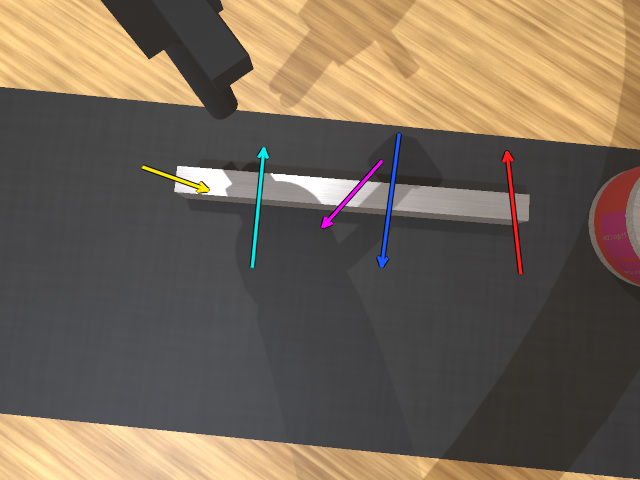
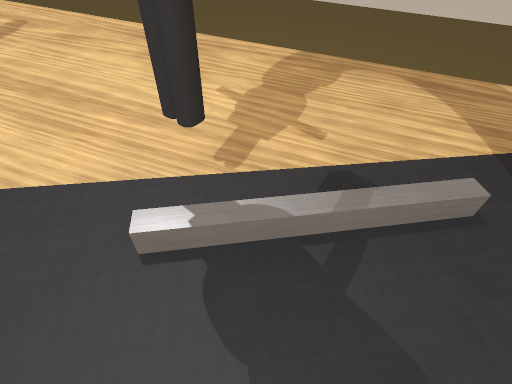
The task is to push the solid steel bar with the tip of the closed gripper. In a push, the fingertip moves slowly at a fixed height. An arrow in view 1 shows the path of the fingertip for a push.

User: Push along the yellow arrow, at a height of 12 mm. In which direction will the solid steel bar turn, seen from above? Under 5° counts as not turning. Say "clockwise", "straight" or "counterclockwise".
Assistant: straight
